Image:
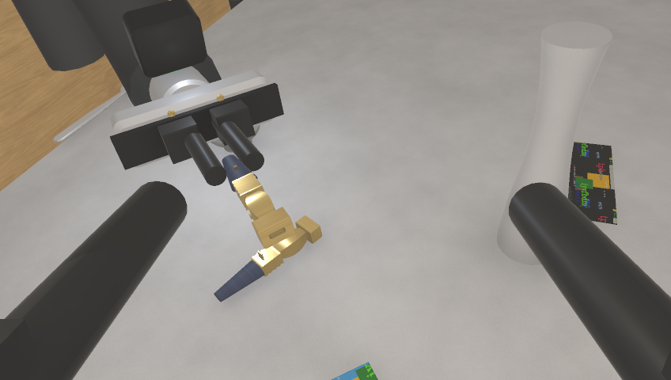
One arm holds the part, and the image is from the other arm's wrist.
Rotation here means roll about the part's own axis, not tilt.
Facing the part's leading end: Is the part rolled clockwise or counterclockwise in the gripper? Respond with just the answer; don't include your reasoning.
Counterclockwise

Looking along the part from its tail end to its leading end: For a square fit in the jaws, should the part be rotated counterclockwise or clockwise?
Counterclockwise

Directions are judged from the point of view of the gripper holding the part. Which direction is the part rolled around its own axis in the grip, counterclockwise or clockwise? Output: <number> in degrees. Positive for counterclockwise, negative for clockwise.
-5
